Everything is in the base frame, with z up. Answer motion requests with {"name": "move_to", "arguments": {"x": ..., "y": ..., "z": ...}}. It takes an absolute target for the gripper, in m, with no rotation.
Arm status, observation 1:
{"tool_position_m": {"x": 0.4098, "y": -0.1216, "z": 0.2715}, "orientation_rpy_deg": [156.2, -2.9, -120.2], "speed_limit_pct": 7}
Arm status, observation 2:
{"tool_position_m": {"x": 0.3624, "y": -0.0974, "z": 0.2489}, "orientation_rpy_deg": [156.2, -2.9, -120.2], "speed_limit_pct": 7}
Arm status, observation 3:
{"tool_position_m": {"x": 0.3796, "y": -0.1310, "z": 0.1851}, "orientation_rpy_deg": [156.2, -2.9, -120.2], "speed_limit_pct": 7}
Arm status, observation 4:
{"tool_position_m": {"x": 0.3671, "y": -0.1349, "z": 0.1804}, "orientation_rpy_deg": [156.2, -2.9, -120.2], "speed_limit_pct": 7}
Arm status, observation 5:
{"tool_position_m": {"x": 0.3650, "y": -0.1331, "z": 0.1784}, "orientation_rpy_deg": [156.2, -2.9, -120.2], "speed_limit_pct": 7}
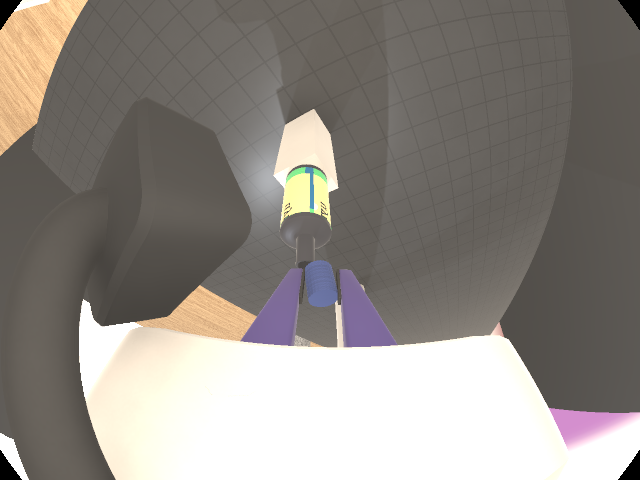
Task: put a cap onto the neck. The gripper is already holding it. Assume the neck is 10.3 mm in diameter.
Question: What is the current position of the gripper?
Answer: {"x": 0.3650, "y": -0.1331, "z": 0.1784}

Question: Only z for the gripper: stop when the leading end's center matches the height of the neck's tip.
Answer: {"name": "move_to", "arguments": {"x": 0.3650, "y": -0.1331, "z": 0.1741}}

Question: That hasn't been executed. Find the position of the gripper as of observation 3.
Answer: {"x": 0.3796, "y": -0.1310, "z": 0.1851}

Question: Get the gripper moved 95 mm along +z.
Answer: {"name": "move_to", "arguments": {"x": 0.3650, "y": -0.1331, "z": 0.2734}}
